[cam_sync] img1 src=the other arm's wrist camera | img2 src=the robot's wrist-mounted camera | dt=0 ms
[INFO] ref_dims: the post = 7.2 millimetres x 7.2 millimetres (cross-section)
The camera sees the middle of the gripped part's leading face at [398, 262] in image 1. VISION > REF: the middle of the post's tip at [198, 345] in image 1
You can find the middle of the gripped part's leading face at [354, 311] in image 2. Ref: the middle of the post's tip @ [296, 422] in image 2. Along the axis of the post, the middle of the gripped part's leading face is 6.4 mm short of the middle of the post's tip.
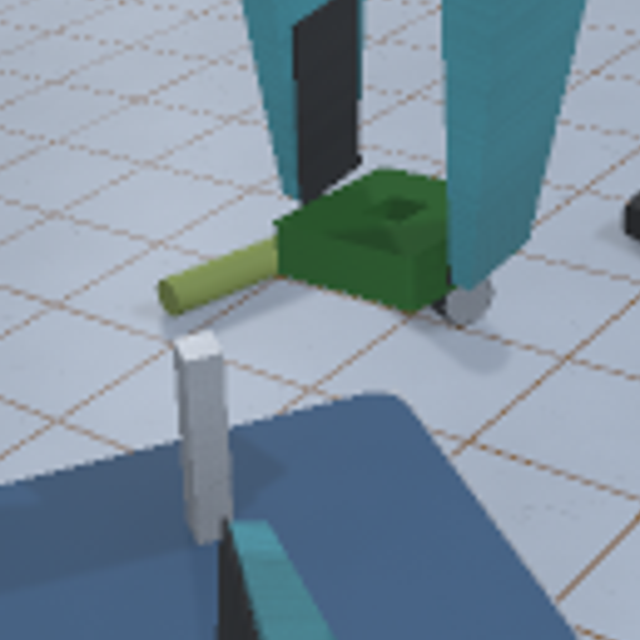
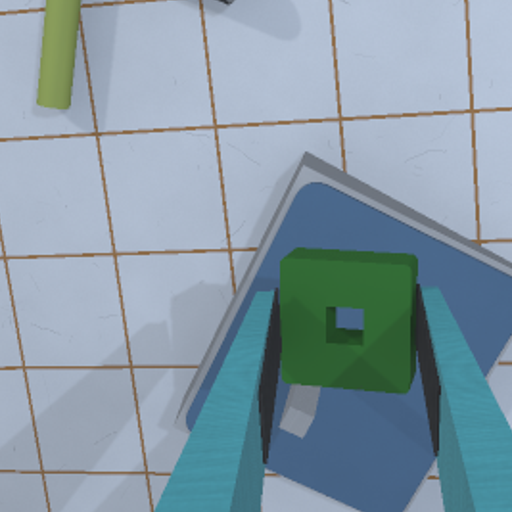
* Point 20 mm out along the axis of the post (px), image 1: [191, 250]
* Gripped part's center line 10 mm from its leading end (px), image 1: [395, 210]
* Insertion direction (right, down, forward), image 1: [0.08, 0.82, 0.57]
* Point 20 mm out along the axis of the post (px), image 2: [285, 468]
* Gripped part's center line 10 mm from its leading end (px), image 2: [344, 325]
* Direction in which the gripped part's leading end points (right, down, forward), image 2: [0.18, -0.17, 0.97]
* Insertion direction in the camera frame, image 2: [0.02, -0.25, 0.97]
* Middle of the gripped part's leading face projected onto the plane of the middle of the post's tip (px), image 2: [356, 301]
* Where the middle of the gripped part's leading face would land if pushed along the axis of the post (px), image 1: [398, 292]

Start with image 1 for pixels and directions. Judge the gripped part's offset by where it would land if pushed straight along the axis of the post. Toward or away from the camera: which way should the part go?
Toward the camera

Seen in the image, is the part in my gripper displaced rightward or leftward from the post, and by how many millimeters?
Rightward, 35.8 mm

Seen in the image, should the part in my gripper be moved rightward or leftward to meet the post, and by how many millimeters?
Leftward, 35.8 mm

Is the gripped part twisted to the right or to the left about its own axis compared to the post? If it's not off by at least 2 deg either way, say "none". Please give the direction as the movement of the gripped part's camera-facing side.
Right

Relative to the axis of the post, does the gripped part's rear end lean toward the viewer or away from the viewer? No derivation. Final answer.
Away
